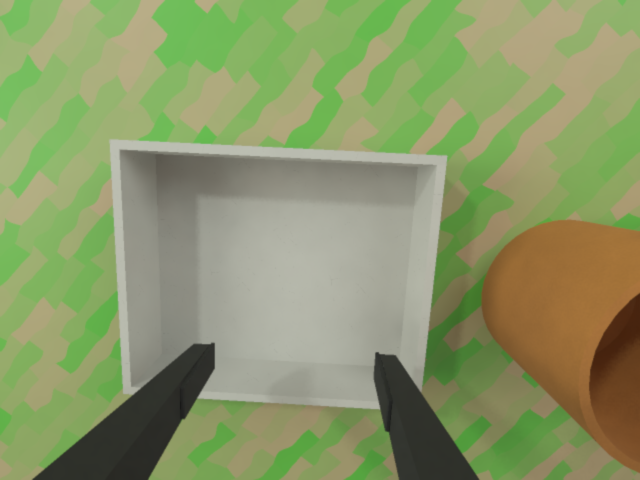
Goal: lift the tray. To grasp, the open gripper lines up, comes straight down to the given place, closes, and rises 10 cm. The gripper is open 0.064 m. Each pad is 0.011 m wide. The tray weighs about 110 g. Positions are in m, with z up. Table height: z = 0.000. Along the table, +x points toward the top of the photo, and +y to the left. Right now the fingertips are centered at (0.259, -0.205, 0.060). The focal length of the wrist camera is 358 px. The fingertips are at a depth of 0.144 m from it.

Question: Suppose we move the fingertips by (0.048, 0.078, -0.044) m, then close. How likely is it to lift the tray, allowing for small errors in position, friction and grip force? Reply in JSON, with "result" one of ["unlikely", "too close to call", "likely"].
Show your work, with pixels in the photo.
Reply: Open fingertips: (84, 222) and (210, 229)
Their height above the table: 0.016 m
Way in: clear.
The fingers overlap it by 0.020 m from their tips.
Width at the pads: 0.003 m
Once gripped, the pads press on it head-on.
Weight: about 110 g
Center of mass: (280, 269), 0.073 m horizontally from the middle of where it's gripped
The pads can hold that.
Answer: {"result": "likely"}
